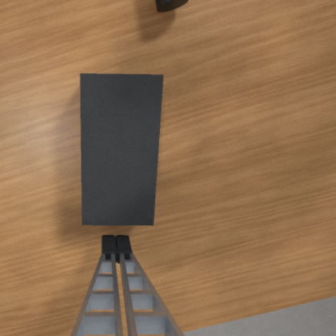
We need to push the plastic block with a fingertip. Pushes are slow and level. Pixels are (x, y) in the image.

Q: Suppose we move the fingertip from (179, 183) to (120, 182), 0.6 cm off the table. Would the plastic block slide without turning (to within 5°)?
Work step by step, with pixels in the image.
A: In the image, it goes mostly left.
The center of mass is at (118, 151).
The push's line passes below the center of mass.
Pushing left, below the center of mass, turns it clockwise.
Answer: No
